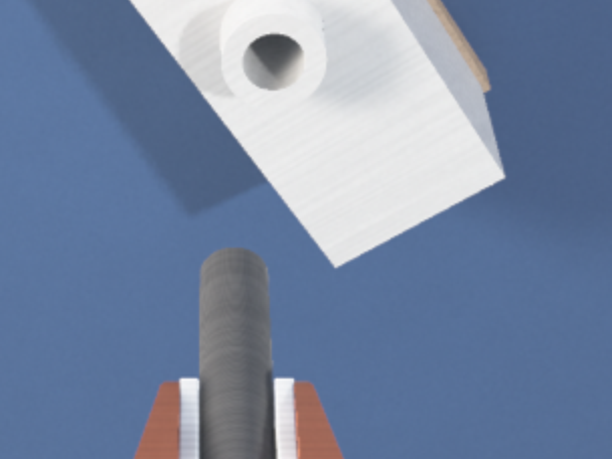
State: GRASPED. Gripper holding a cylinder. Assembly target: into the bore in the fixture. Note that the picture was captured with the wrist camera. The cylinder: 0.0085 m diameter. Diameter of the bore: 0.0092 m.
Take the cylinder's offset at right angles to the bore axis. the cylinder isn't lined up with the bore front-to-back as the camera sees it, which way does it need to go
forward, toward the camera

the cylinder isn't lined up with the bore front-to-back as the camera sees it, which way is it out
back, away from the camera
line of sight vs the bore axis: 29°
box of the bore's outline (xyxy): [242, 33, 305, 90]
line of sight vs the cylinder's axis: 36°
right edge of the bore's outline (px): (305, 60)
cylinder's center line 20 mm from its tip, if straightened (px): (235, 372)
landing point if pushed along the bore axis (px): (230, 90)
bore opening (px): (273, 62)

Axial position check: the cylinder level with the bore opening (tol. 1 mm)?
no
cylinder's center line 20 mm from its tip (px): (235, 372)
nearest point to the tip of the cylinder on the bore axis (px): (285, 240)
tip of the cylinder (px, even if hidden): (233, 269)
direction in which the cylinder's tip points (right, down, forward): [0.00, -0.67, 0.74]
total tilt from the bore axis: 0°
